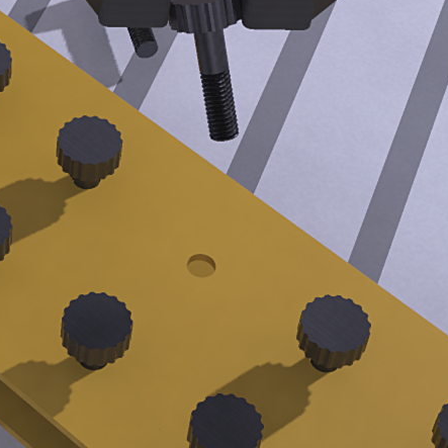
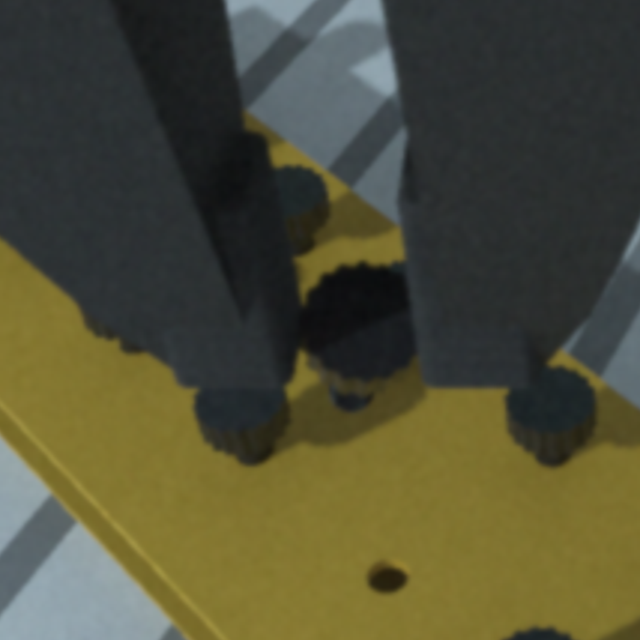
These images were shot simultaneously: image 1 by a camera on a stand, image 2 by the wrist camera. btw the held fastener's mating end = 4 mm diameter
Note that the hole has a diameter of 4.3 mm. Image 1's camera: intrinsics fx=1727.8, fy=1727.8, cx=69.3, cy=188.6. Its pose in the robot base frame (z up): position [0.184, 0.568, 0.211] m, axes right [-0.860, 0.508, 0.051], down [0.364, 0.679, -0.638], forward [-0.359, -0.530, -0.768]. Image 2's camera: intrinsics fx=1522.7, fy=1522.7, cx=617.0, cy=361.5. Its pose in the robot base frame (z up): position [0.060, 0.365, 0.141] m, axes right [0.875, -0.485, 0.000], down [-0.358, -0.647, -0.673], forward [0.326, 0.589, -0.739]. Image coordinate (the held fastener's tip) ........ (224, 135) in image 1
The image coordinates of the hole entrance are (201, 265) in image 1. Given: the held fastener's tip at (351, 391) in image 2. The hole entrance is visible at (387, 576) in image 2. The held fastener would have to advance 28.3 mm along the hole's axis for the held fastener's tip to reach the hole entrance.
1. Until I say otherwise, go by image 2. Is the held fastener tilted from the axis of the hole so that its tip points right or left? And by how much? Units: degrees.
left, 5 degrees

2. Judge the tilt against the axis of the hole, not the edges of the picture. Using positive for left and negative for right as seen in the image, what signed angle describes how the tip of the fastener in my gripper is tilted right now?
5°

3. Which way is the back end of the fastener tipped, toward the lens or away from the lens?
Toward the lens

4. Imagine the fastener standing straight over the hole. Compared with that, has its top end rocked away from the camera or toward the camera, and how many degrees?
Toward the camera, 28 degrees.

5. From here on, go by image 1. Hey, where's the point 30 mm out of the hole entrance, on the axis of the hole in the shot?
(226, 127)

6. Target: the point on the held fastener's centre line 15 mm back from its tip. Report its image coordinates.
(208, 29)

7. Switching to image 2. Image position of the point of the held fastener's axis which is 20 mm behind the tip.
(364, 321)

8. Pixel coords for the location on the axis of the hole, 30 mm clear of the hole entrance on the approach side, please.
(349, 377)

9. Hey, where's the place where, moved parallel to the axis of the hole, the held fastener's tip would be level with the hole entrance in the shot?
(387, 576)

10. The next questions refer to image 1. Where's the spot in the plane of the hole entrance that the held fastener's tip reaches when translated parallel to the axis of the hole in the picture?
(201, 265)

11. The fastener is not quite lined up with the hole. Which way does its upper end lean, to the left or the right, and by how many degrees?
To the left, 17°

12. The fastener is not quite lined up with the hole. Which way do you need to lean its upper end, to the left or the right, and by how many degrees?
To the right, 17°
